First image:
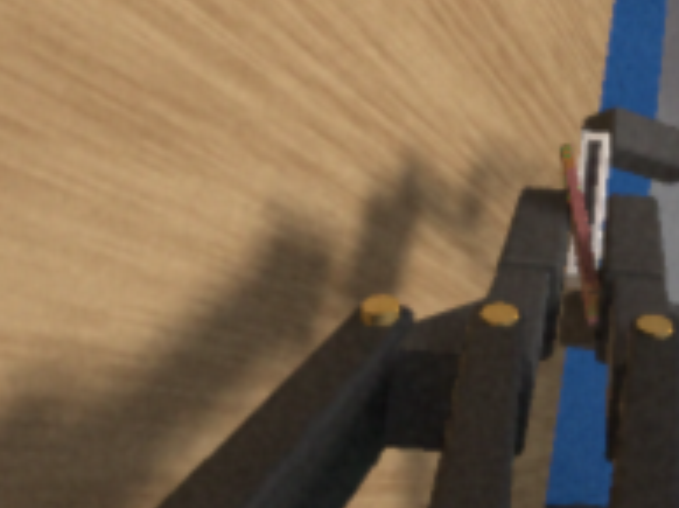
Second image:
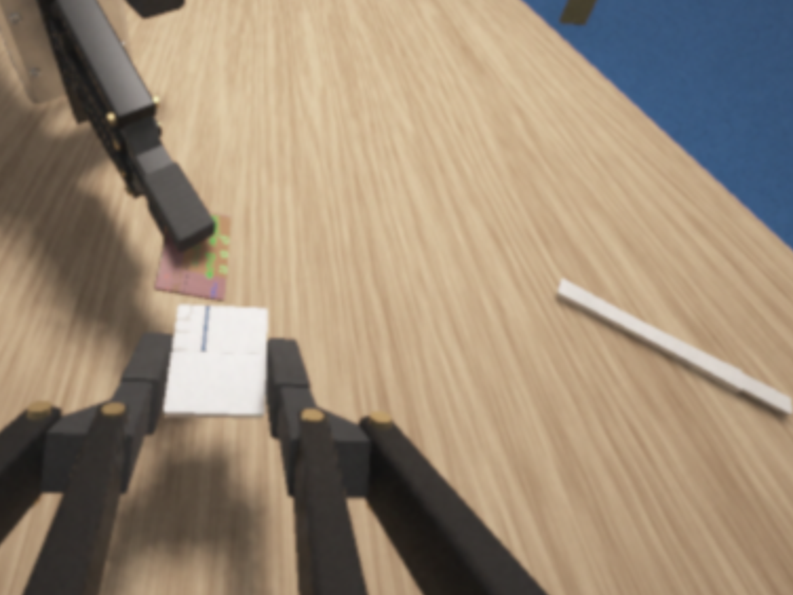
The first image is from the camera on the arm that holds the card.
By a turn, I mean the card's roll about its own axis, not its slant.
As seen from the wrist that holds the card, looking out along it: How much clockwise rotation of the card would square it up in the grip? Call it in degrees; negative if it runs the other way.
19
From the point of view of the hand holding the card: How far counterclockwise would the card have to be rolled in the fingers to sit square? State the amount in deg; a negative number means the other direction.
-19
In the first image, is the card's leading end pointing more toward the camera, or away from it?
Away
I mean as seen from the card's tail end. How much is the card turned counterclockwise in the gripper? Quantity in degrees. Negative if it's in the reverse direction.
19
